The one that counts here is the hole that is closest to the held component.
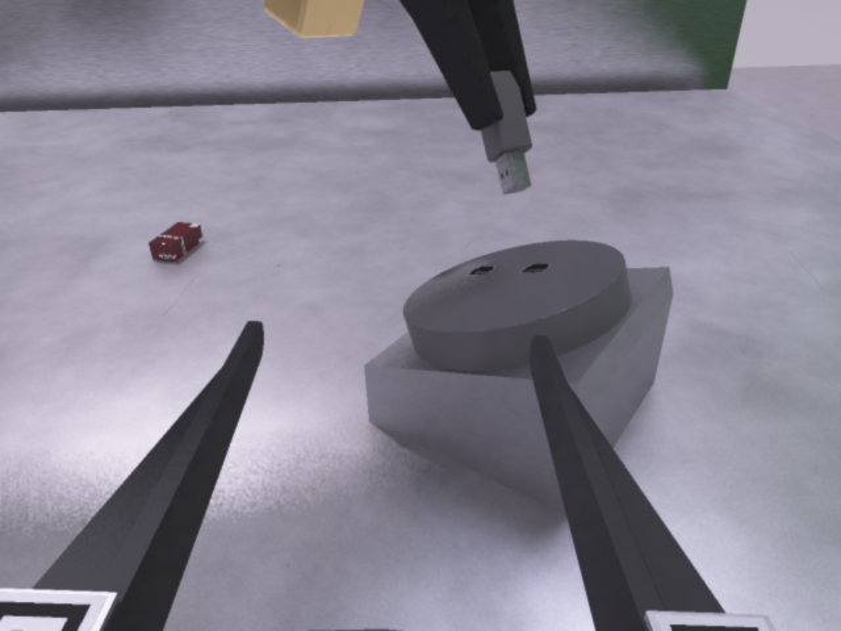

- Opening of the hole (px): (536, 268)
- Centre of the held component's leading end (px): (518, 189)
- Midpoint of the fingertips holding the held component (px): (506, 122)
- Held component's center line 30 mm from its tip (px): (498, 102)
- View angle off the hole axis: 71°
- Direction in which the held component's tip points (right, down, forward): [0.21, 0.98, -0.05]
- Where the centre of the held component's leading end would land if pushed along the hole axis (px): (536, 268)
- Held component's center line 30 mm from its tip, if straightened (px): (496, 97)
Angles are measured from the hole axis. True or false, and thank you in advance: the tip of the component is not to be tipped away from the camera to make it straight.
False
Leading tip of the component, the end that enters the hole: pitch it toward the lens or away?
Away
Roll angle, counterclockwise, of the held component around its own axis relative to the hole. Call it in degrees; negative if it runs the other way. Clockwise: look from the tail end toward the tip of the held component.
-28
